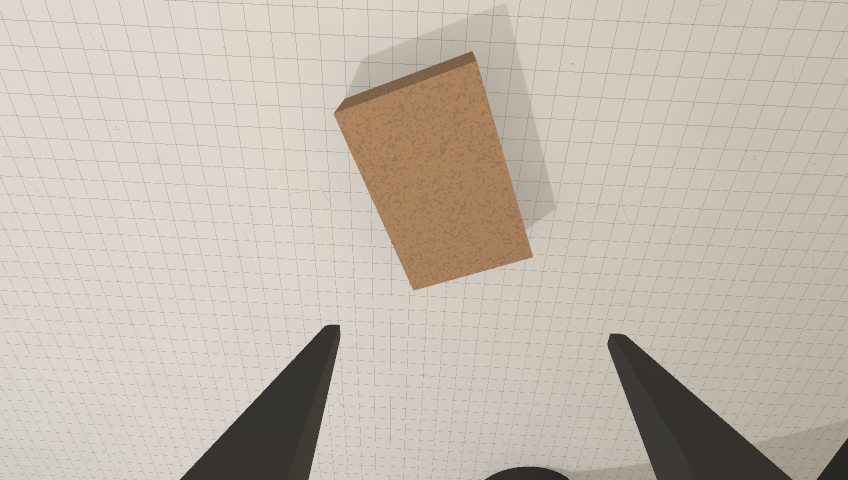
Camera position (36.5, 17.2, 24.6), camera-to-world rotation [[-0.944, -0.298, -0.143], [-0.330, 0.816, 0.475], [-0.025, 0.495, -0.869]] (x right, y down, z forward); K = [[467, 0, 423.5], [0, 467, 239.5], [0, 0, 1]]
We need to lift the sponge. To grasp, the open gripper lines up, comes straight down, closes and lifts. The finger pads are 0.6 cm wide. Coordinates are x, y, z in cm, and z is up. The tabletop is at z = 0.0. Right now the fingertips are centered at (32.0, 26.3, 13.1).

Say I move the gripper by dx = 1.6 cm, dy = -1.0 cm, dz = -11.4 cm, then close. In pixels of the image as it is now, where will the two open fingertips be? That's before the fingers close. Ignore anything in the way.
(355, 163) and (521, 167)

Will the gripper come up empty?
No.
